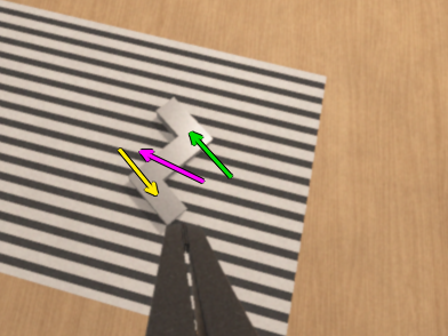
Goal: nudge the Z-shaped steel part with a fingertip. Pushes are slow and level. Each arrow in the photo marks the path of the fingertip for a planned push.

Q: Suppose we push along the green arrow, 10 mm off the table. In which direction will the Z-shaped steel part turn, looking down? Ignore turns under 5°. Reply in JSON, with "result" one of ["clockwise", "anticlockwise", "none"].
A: {"result": "anticlockwise"}
